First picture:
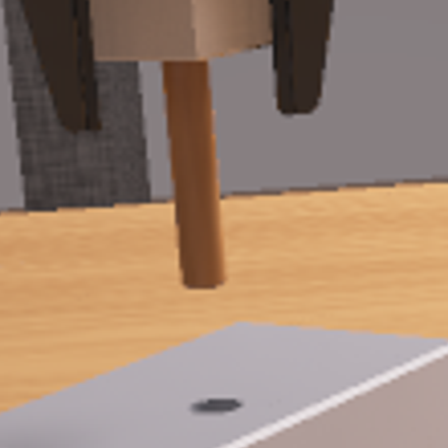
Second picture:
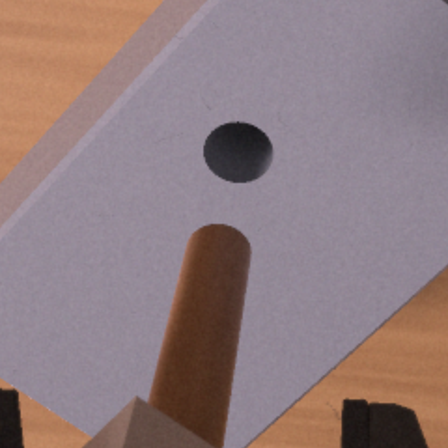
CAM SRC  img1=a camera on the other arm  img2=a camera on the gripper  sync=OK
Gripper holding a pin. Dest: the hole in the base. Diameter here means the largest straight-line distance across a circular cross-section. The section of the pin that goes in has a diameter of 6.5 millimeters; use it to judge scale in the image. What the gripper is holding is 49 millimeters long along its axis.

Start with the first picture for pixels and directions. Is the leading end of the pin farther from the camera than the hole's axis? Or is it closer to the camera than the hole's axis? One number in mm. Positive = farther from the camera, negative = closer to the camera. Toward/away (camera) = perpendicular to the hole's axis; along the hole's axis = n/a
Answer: 0.3

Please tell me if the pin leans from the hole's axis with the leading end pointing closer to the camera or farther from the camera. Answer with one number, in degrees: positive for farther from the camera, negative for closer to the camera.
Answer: 0
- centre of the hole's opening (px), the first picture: [214, 406]
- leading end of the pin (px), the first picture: [204, 285]
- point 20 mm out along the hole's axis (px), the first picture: [202, 270]
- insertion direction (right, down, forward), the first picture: [0.07, 0.96, 0.28]
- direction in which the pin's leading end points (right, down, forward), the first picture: [0.07, 0.96, 0.28]
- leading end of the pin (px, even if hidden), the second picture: [219, 248]
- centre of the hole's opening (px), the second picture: [238, 152]
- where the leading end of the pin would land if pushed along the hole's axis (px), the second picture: [237, 155]
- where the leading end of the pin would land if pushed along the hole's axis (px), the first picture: [215, 405]
